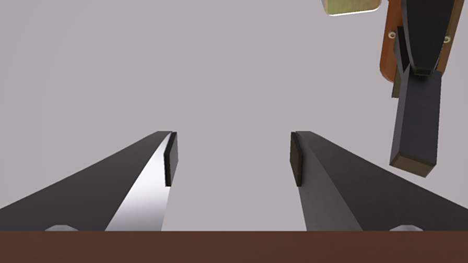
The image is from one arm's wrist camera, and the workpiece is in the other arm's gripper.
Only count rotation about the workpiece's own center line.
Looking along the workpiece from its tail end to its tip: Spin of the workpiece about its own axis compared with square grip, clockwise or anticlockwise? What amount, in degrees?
14.9 degrees anticlockwise
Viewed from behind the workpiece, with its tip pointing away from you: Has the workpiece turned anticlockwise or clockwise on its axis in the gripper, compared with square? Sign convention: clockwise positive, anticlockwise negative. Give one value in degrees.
-14.9
